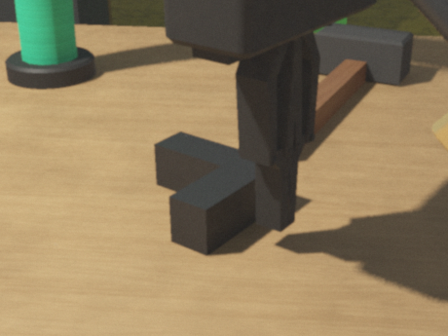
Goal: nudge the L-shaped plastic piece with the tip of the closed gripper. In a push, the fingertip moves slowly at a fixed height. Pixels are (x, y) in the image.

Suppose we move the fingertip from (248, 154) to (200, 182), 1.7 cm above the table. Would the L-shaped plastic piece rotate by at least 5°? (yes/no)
yes

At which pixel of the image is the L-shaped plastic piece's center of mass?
(215, 186)

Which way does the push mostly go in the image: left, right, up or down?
left
